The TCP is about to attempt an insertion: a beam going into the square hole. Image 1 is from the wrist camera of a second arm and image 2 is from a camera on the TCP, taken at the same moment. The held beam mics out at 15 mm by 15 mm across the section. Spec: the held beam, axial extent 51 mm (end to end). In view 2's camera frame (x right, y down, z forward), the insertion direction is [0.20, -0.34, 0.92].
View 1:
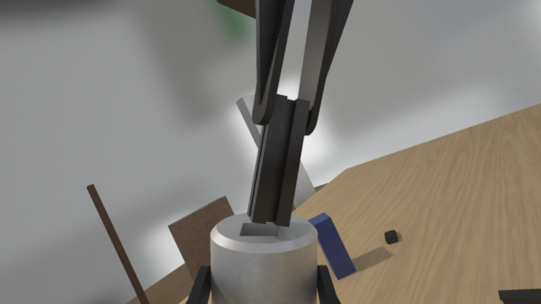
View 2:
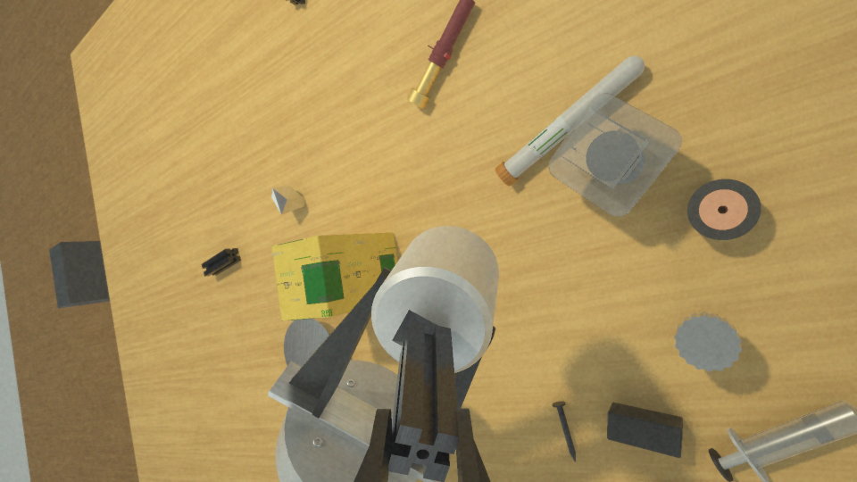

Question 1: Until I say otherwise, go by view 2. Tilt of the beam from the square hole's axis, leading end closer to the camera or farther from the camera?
farther
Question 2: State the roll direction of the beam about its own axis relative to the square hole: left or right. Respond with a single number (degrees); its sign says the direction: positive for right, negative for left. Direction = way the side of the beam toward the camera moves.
-12
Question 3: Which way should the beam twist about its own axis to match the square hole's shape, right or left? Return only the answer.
right
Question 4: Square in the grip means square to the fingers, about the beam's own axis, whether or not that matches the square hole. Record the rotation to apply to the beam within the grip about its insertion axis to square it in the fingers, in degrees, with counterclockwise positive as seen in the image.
+15°
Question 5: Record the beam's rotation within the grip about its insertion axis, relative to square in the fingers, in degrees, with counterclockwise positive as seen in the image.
-15°
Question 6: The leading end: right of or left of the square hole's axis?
right
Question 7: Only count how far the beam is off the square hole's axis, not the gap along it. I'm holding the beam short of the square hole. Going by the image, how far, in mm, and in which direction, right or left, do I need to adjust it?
2.9 mm, left
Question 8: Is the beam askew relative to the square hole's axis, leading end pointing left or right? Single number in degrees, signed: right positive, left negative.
-10
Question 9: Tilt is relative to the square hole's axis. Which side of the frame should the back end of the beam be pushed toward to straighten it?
Left
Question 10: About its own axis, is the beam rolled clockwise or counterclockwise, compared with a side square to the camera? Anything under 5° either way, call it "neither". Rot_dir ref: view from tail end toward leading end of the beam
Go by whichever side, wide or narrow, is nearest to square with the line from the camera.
clockwise
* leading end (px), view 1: (266, 220)
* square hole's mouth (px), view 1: (260, 229)
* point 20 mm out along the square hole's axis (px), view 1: (260, 180)
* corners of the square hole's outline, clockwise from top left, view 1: (243, 222), (278, 222), (279, 236), (239, 236)
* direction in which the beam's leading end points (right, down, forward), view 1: [-0.17, 0.98, -0.04]
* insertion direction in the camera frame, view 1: [0.00, 1.00, 0.07]
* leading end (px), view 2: (425, 341)
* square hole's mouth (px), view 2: (418, 335)
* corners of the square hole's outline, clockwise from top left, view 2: (409, 309), (446, 330), (428, 360), (391, 340)
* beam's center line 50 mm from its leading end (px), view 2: (422, 452)
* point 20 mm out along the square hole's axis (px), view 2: (405, 369)
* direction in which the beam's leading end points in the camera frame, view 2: [0.00, -0.33, 0.94]
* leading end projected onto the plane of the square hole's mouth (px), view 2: (426, 336)
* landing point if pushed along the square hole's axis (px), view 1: (266, 227)
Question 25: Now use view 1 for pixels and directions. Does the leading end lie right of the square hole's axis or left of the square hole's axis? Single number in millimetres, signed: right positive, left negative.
2.8
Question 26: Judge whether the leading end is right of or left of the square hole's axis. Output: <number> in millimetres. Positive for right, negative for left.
2.8
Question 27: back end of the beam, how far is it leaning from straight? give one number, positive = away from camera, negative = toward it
+6°
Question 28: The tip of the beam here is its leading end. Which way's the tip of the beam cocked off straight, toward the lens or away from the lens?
Toward
